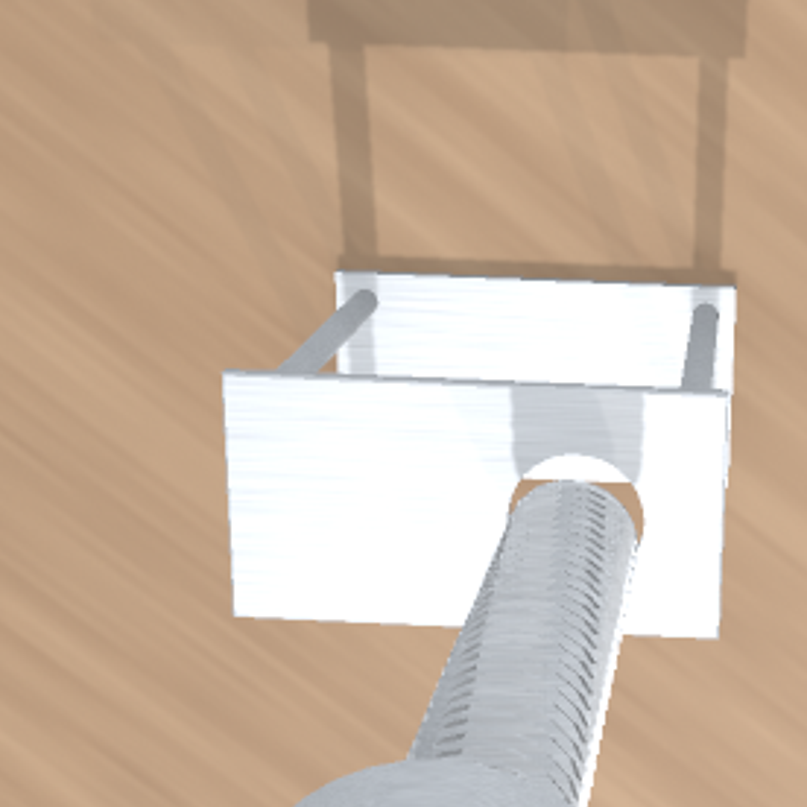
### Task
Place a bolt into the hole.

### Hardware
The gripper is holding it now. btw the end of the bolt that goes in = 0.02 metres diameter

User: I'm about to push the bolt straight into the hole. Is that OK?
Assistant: Yes. It's lined up and straight, so guide it straight in.
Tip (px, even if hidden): [572, 540]
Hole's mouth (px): [575, 519]
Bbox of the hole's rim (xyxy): [508, 455, 643, 583]
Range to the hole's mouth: 25.3 cm
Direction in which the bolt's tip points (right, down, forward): [0.04, -0.28, 0.96]
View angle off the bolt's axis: 23°
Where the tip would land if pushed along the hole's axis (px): [578, 520]
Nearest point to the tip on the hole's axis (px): [570, 539]
